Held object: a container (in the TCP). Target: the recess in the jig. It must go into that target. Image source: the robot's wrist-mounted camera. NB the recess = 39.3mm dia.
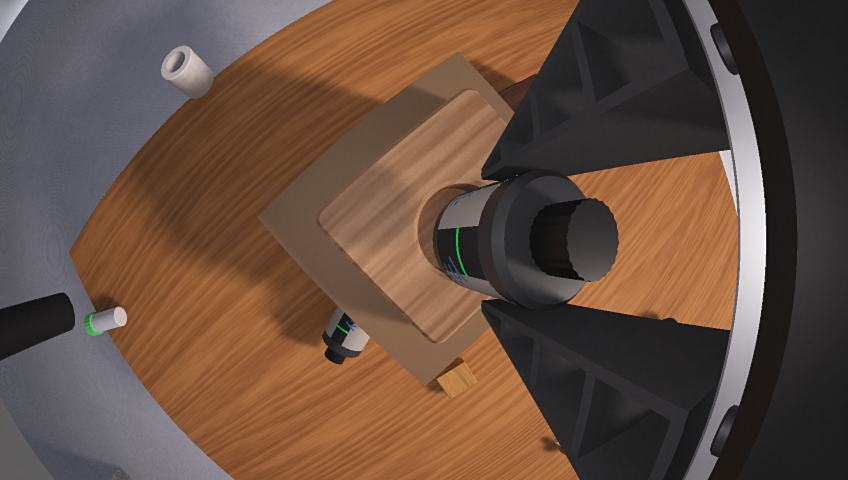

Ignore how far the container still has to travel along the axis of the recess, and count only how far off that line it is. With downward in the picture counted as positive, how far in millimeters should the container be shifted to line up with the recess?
-3 mm

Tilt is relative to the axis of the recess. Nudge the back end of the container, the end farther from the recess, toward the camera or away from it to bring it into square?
Toward the camera

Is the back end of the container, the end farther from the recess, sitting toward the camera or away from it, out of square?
Away from it

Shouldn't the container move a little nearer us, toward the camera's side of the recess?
No

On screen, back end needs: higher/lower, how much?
Lower, 3.4°
